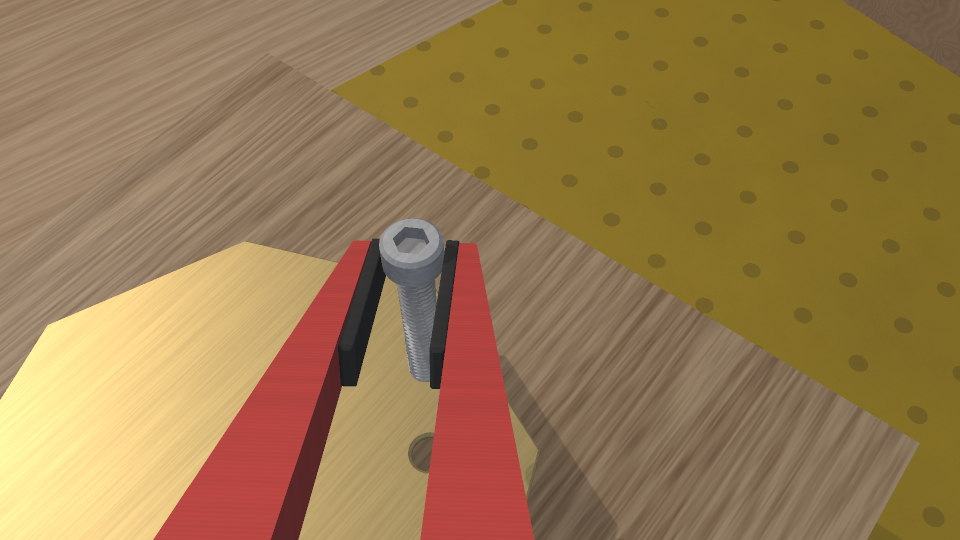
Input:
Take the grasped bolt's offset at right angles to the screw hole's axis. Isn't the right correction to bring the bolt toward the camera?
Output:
Yes
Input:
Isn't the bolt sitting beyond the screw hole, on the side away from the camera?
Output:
Yes
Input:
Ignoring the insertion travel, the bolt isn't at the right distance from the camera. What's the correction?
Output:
Bring it closer to the camera.
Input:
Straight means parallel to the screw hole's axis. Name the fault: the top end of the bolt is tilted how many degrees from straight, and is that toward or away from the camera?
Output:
2 degrees away from the camera
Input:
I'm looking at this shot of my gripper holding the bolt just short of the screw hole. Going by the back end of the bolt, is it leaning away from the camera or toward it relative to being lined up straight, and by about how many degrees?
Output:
Away from the camera, 2°
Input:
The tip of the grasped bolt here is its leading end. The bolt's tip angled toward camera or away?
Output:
toward
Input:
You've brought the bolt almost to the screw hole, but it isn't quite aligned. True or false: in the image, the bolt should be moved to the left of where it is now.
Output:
True
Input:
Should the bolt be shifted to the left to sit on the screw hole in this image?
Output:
Yes
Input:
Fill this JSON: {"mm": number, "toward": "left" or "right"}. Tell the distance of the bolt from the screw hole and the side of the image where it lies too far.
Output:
{"mm": 1.2, "toward": "right"}
